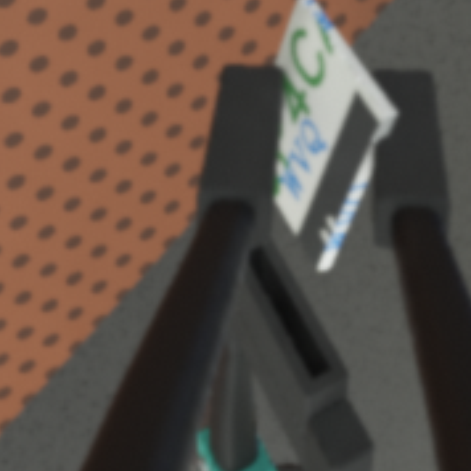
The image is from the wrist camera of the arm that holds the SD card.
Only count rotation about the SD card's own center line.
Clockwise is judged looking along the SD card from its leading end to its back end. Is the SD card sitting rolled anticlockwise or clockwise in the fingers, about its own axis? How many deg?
clockwise, 32 deg

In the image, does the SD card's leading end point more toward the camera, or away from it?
away

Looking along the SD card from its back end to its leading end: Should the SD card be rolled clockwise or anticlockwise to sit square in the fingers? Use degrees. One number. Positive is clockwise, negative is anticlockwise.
32
